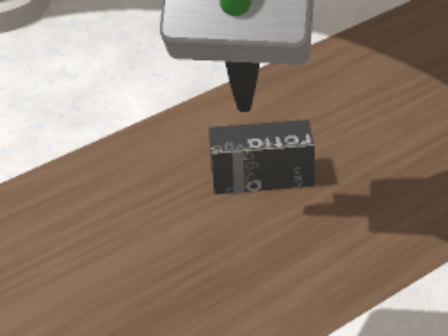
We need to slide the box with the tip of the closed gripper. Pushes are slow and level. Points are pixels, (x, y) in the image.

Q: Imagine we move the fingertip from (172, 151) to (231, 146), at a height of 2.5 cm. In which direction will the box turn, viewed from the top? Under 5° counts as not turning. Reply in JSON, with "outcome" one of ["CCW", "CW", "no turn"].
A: {"outcome": "no turn"}
